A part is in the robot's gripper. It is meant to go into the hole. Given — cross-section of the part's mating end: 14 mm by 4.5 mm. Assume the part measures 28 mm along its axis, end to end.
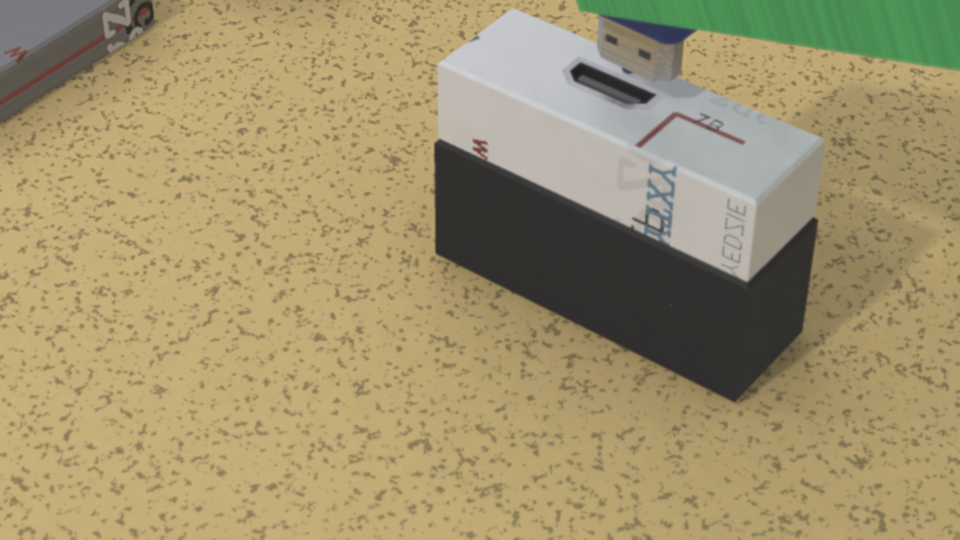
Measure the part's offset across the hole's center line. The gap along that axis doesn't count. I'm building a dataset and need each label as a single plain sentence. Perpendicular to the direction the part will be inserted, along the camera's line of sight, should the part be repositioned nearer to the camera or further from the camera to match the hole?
It should be repositioned further from the camera.

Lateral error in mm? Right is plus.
3.7 mm

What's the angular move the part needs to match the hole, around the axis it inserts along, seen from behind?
2.4 degrees counterclockwise

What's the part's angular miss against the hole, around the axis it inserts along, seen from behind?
2.4 degrees clockwise

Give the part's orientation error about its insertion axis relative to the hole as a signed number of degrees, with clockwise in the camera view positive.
2.4°
